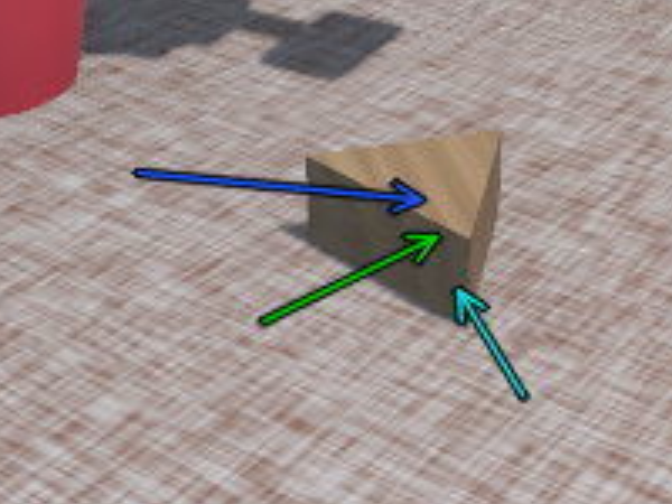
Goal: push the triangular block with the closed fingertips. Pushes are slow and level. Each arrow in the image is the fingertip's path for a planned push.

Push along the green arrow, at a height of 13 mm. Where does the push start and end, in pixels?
From [263, 321] to [435, 237]

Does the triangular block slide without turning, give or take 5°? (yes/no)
no
